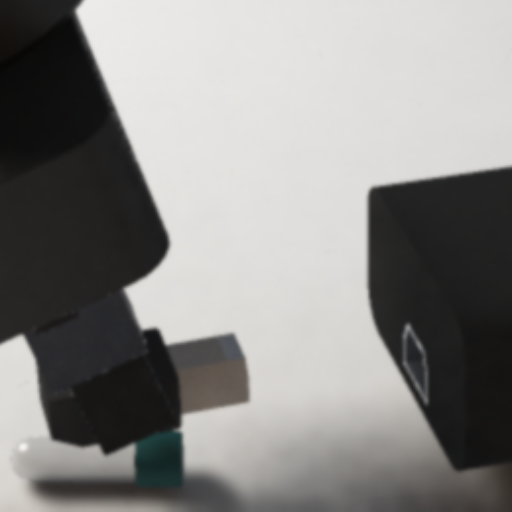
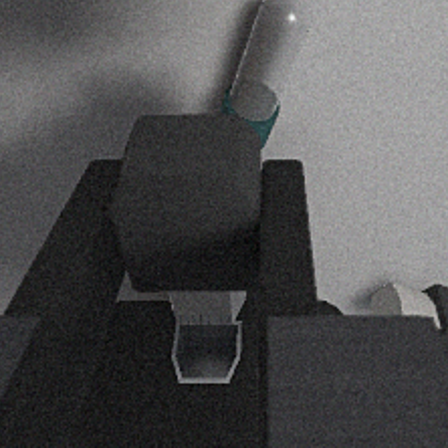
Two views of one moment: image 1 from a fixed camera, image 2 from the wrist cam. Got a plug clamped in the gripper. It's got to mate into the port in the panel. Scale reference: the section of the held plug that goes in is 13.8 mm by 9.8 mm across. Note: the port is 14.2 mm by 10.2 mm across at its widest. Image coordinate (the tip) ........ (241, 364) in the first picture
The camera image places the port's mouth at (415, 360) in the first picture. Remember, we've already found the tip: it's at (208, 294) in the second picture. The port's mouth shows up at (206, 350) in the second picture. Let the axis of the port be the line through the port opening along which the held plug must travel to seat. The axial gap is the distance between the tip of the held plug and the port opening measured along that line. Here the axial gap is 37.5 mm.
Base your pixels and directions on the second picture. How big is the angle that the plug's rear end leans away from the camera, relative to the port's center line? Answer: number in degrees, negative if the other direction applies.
+1
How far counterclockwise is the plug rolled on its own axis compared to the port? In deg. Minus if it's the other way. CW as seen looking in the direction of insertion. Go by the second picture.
0
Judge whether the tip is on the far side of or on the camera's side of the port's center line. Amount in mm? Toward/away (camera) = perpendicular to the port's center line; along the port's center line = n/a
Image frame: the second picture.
camera's side, 4.6 mm
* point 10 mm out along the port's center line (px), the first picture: (370, 368)
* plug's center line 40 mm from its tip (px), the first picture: (55, 398)
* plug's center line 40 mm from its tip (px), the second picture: (186, 155)
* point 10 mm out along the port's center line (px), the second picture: (203, 332)
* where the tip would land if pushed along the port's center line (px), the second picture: (219, 371)
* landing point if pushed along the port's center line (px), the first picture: (410, 337)
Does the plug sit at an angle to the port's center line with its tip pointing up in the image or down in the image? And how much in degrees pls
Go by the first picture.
up, 1°
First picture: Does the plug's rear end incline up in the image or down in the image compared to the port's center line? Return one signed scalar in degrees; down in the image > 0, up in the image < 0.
+1
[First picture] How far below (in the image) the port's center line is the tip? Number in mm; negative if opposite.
-5.1
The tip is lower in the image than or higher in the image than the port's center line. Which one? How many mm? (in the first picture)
higher, 5.1 mm
